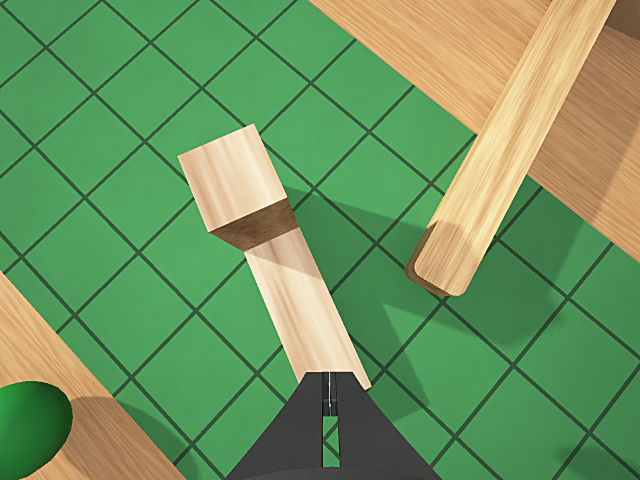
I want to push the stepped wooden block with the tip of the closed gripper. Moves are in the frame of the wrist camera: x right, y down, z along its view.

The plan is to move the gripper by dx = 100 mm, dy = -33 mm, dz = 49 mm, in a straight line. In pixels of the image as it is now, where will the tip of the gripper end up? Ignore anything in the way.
(533, 268)

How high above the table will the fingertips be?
12 mm

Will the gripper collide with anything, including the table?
No
